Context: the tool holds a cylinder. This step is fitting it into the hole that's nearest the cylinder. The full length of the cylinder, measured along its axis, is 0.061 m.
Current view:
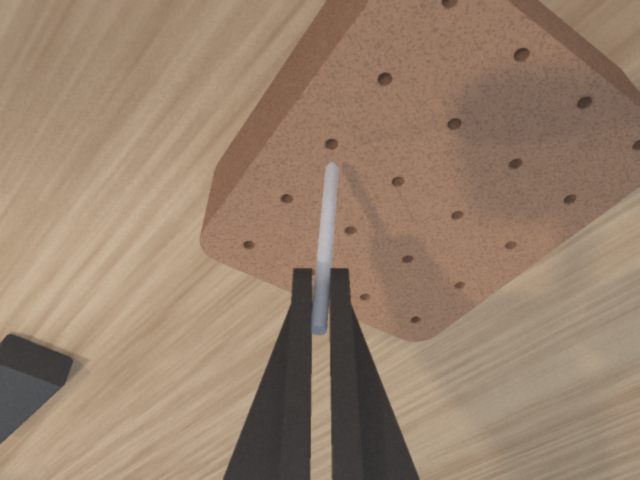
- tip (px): (332, 163)
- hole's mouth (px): (331, 145)
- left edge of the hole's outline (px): (325, 145)
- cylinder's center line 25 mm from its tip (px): (327, 222)
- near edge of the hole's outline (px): (331, 139)
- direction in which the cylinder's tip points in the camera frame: [0.07, -0.74, 0.67]
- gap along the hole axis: 10 mm
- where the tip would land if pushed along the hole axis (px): (331, 145)

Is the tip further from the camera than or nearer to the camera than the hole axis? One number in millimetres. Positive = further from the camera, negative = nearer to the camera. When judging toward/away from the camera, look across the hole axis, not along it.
0

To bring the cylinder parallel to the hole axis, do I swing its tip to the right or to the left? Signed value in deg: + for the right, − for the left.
-4

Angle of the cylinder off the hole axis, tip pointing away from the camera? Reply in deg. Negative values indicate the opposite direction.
-3

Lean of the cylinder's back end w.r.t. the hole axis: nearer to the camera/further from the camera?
further

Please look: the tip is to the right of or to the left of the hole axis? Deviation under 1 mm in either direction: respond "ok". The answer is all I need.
ok
